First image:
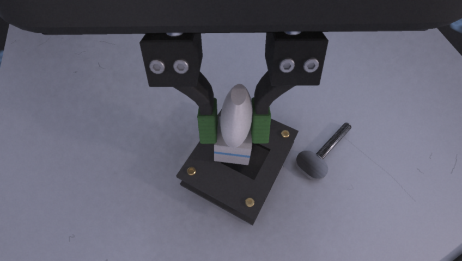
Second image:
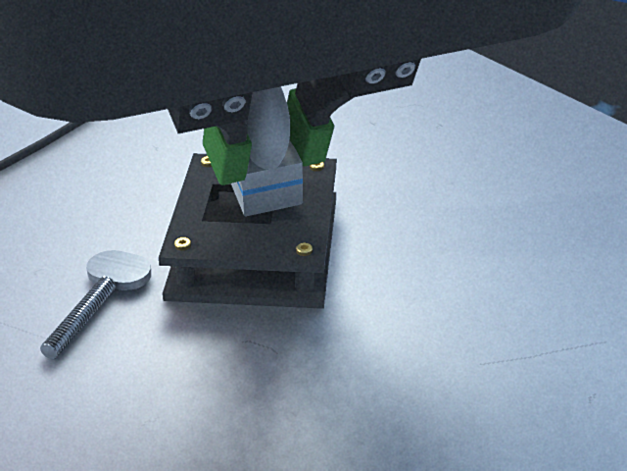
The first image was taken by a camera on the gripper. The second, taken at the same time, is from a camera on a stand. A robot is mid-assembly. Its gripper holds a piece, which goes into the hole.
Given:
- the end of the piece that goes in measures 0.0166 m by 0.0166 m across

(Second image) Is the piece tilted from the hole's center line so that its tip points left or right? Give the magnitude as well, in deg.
1° right
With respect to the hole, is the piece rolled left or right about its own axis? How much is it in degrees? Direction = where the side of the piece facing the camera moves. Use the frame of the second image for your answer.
22° right
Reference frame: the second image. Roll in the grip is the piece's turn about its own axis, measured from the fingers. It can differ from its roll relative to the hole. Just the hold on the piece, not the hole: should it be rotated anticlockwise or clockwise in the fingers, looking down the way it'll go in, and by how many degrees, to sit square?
Anticlockwise, 6°
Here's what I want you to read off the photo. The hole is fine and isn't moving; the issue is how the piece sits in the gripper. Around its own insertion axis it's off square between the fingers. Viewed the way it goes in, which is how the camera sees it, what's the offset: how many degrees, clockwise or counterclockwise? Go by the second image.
6 degrees clockwise
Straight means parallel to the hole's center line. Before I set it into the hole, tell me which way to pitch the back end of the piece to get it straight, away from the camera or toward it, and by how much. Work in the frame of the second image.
Away from the camera by 7°
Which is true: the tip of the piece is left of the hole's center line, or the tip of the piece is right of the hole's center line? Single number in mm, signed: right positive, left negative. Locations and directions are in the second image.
6.9
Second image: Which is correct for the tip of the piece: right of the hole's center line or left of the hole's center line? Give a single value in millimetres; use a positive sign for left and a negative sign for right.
-6.9
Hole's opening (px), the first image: (245, 156)
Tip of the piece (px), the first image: (232, 149)
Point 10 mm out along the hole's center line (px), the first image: (246, 147)
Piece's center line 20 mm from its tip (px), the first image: (235, 125)
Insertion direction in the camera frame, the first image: [0.00, 0.50, 0.87]
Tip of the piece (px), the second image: (265, 192)
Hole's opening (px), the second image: (240, 203)
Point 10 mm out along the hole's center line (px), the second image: (239, 172)
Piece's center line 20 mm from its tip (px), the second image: (262, 134)
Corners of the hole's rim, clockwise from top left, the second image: (212, 183), (278, 186), (270, 224), (201, 221)
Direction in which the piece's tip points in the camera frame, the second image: [0.01, 0.74, 0.68]
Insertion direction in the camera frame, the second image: [0.01, 0.82, 0.58]
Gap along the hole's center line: 3.1 mm
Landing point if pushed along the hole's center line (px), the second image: (265, 201)
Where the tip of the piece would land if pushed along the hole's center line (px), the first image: (232, 152)
